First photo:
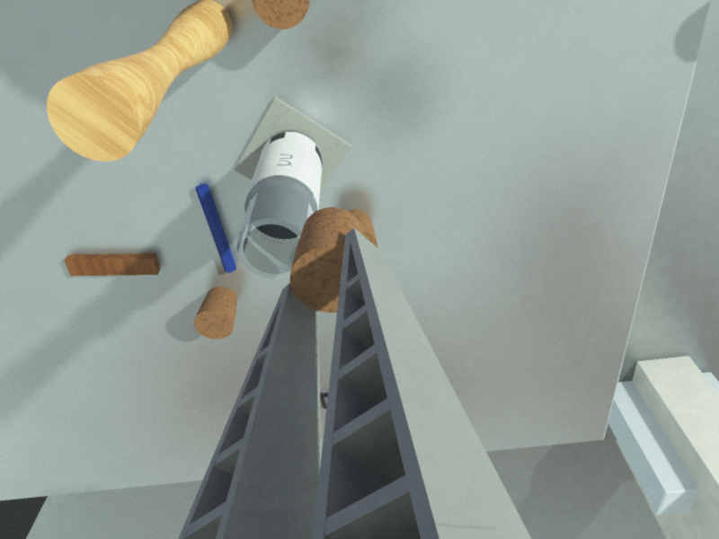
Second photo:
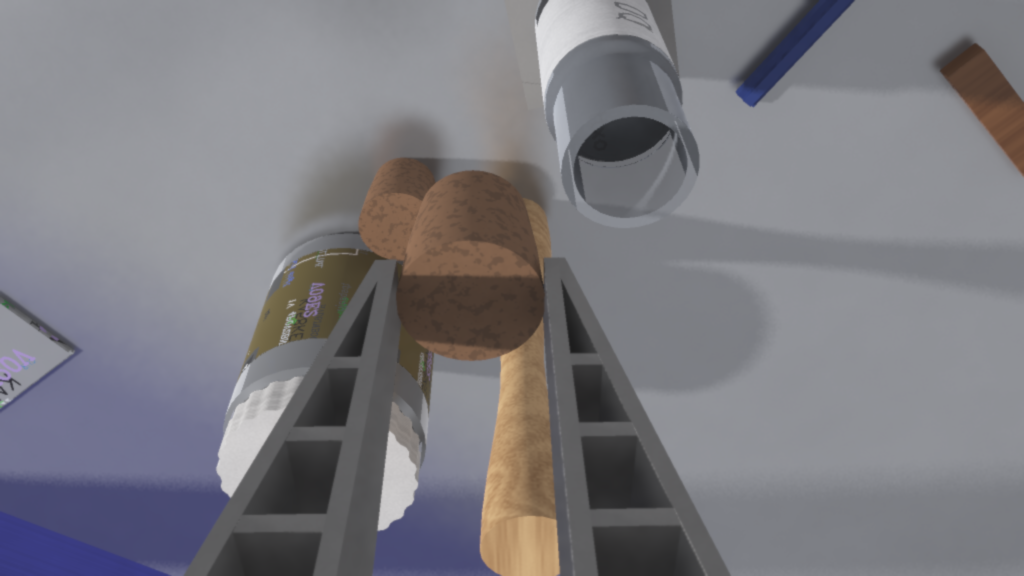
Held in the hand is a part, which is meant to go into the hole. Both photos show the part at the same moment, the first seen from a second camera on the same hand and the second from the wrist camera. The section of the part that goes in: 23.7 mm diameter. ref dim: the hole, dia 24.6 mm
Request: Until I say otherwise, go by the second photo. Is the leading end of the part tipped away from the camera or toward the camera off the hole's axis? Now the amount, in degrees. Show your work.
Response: Leading end at (473, 218)
20 mm back along its center line: (471, 277)
If it were straight, that would be at (471, 277)
The difference has a component of 0.0 px away from the camera
At about 4.73 px/mm, that's 0.0 / 4.73 = 0.0 mm
Its tail end leans asin(0.0 / 20) = 0° that way
So: 0°

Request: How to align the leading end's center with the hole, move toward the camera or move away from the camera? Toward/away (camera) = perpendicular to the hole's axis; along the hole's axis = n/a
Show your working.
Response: The second photo: leading end at (473, 218), hole at (630, 169)
The first photo: leading end at (332, 233), hole at (273, 250)
Let g be the gap along the axis, d the offset away from the second photo's camera, and s the offset to the right in the second photo
s ≈ -32.8 mm
In the second photo it looks 0.9 mm out along the axis: 0.49 g + 0.86 d + 0.15 s = 0.9
In the first photo it looks -9.9 mm out along the axis: 0.56 g - 0.33 d + 0.76 s = -9.9
Solving: g = 23.1 mm, d = -6.4 mm
So: away

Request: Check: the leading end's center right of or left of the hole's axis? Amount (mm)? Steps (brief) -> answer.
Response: Leading end at (473, 218), hole at (630, 169)
Gap along the axis ≈ 23.1 mm
Pushed straight in, it lands at (475, 161)
Its miss has a component of 152.9 px left
Scale that way ≈ 4.67 px/mm
Offset = 152.9 / 4.67 = 32.7 mm
So: 32.7 mm left

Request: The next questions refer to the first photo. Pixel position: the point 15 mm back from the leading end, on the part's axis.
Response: (331, 257)

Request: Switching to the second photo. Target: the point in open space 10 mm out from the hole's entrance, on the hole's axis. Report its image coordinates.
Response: (636, 192)

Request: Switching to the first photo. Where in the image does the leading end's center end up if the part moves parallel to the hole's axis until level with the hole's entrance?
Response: (333, 202)

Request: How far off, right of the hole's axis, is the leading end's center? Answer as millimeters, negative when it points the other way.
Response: 21.3

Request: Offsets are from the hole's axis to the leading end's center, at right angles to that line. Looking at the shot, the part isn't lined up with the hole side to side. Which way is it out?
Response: Right
